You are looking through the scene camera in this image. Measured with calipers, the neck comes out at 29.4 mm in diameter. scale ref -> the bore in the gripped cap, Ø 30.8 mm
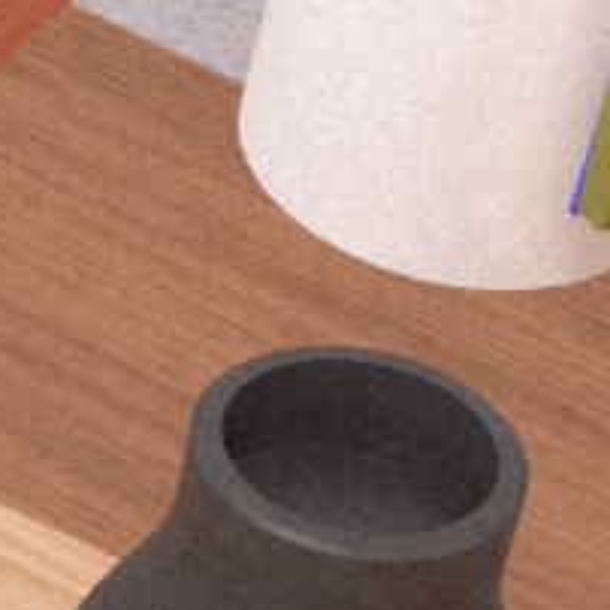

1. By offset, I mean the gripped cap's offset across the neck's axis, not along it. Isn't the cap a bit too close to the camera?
No
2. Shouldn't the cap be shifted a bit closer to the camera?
Yes
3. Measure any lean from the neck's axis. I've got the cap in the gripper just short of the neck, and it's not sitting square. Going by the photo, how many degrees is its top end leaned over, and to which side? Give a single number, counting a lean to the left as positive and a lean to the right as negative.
-3°
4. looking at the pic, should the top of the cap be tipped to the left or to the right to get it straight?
left
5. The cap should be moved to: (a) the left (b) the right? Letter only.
a
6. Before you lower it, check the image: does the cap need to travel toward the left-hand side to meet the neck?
Yes
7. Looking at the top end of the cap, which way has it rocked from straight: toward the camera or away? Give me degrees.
Toward the camera, 3°
